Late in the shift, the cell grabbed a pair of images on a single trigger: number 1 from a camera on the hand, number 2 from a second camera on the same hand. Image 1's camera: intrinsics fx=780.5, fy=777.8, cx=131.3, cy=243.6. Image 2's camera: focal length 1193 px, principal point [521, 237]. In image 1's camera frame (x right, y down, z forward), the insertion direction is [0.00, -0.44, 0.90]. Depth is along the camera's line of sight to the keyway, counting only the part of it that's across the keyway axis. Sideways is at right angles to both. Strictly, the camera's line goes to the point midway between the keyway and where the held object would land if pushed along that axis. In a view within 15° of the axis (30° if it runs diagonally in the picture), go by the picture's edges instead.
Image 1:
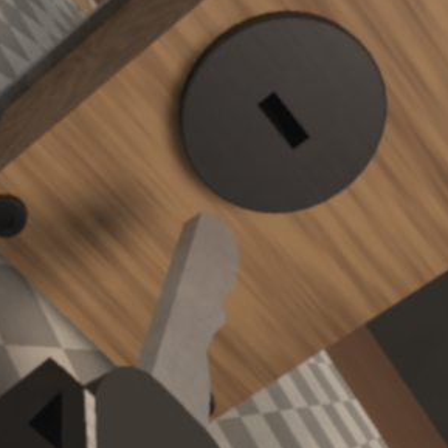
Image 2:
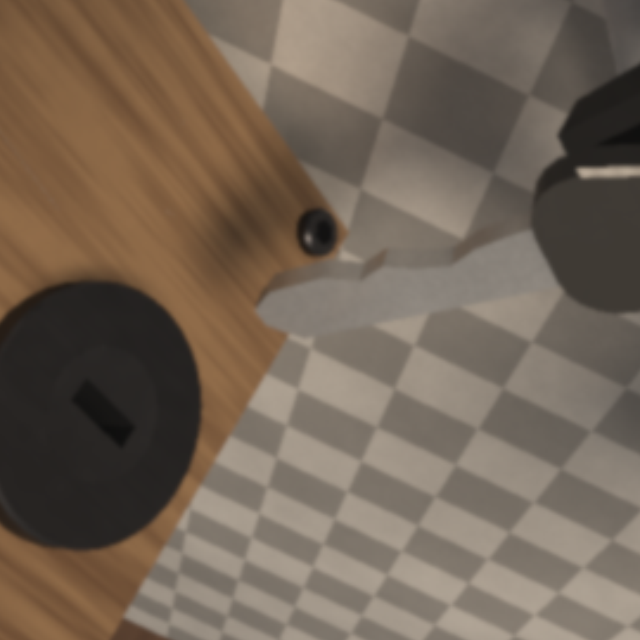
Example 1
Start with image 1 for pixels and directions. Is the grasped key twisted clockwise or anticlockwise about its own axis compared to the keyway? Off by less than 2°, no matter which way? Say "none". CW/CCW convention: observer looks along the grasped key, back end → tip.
none
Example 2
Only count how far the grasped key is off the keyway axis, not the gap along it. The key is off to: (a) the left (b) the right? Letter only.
a
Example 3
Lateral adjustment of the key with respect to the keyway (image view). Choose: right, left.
Right
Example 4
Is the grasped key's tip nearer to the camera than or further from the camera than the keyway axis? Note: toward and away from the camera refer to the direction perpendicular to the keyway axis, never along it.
further
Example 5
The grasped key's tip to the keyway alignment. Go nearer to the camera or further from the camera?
nearer
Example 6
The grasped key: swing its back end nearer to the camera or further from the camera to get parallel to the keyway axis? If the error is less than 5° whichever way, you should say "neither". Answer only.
neither
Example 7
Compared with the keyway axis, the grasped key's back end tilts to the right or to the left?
left
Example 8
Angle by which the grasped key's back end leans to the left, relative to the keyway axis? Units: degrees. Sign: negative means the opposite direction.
+15
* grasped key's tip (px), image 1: [217, 228]
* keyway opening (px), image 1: [283, 120]
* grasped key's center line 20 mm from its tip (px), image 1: [191, 326]
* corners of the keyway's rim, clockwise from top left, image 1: [256, 104], [274, 90], [310, 137], [292, 150]
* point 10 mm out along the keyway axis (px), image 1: [297, 144]
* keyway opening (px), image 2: [104, 413]
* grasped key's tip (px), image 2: [263, 308]
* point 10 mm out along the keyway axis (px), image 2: [168, 416]
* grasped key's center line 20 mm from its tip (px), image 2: [430, 272]
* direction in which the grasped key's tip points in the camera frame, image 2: [-0.92, 0.20, 0.32]
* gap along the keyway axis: 15.1 mm
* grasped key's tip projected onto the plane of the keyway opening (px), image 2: [167, 311]
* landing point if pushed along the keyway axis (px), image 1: [207, 184]
